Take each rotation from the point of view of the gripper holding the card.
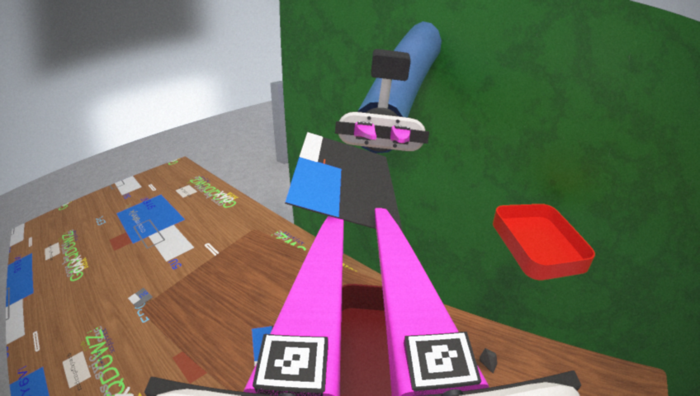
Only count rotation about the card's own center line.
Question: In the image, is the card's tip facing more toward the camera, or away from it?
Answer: away
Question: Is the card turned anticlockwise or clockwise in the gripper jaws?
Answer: clockwise
